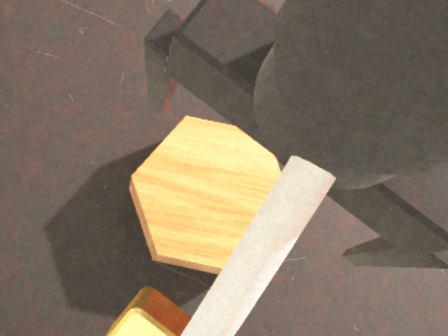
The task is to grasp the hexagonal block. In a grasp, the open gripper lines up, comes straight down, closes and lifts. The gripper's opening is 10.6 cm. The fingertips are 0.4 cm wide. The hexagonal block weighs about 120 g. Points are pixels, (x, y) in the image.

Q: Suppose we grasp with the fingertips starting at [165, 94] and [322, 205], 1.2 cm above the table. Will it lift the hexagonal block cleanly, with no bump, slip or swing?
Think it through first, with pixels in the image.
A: Way in: clear.
The fingers overlap it by 3.0 cm from their tips.
They meet a corner or a slope.
That's too steep for friction to hold.
Answer: No
